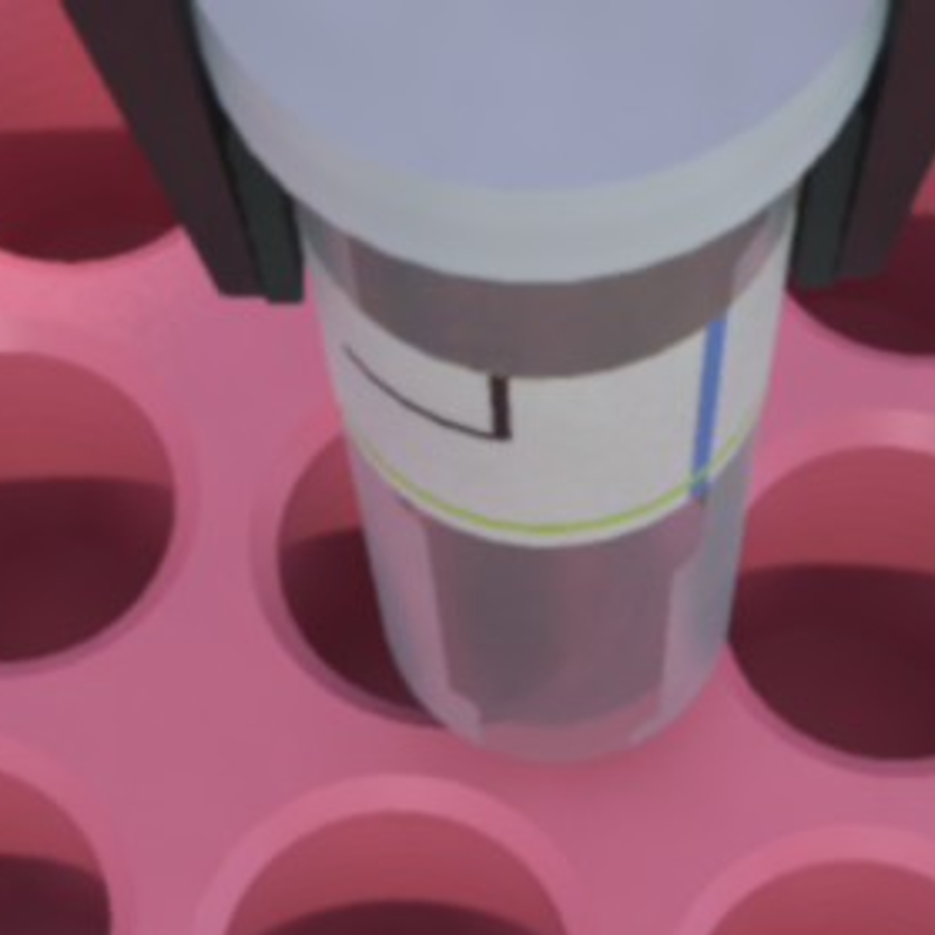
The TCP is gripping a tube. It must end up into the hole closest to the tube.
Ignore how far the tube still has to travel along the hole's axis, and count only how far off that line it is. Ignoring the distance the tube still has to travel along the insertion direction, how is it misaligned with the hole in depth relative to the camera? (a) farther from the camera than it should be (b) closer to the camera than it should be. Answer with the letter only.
b
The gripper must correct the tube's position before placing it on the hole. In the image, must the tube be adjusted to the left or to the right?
To the left
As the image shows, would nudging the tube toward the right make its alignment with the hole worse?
Yes
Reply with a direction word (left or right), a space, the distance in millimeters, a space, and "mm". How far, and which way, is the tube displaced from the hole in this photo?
right 8.3 mm
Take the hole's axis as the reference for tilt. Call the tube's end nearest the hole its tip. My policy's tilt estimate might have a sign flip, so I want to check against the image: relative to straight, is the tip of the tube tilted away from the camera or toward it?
The tip is tilted away from the camera.
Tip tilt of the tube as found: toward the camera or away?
As found, the tip is tilted 3° away from the camera.
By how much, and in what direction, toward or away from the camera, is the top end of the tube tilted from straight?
3° toward the camera
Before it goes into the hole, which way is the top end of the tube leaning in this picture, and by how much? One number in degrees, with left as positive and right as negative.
3°
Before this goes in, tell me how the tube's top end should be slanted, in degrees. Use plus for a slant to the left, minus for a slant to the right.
-3°
